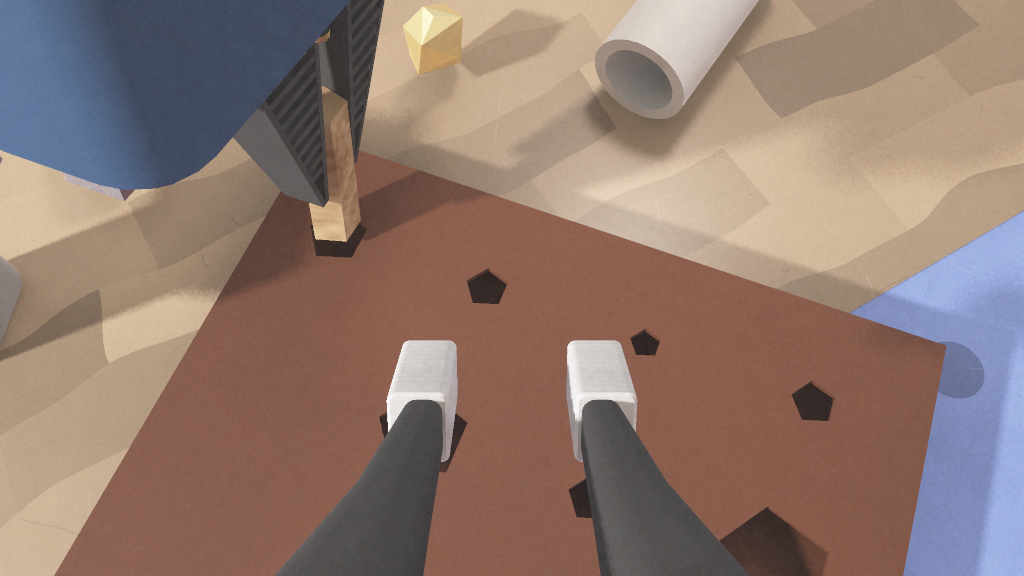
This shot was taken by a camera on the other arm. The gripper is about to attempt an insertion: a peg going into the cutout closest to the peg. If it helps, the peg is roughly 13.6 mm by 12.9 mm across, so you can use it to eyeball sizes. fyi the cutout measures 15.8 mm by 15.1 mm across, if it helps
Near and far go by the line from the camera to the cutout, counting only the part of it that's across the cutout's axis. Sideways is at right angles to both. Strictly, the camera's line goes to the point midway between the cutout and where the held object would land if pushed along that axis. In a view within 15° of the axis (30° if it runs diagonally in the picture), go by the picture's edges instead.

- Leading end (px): [334, 224]
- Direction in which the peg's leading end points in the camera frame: [-0.06, 0.61, 0.79]
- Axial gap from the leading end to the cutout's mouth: 2.5 mm
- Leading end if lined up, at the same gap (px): [335, 230]
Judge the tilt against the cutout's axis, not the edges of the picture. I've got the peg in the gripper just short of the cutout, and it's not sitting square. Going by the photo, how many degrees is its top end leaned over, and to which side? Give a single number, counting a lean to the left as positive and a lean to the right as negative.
-7.7°
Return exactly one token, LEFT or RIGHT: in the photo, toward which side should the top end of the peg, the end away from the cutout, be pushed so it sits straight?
LEFT
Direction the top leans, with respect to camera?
Away from the camera.
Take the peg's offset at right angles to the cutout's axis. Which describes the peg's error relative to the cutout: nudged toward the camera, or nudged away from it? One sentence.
It's nudged away from the camera.
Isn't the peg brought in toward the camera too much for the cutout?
No
